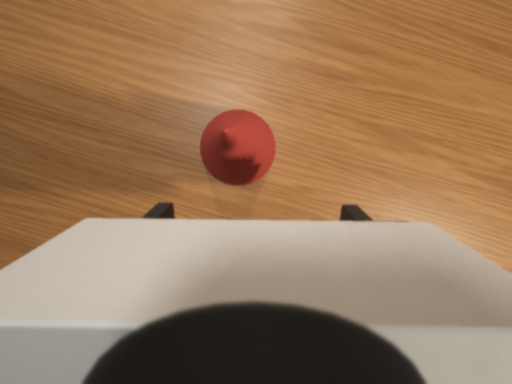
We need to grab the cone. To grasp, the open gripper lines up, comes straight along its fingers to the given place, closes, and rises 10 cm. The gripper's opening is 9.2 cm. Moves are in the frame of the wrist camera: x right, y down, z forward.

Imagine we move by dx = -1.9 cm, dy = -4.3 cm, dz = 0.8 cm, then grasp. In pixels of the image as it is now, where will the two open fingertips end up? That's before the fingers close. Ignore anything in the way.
[147, 145] and [301, 146]

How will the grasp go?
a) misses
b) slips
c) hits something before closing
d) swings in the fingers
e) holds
e

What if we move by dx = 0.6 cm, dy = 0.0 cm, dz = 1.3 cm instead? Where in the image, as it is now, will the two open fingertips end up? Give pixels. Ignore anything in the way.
[193, 215] and [341, 217]
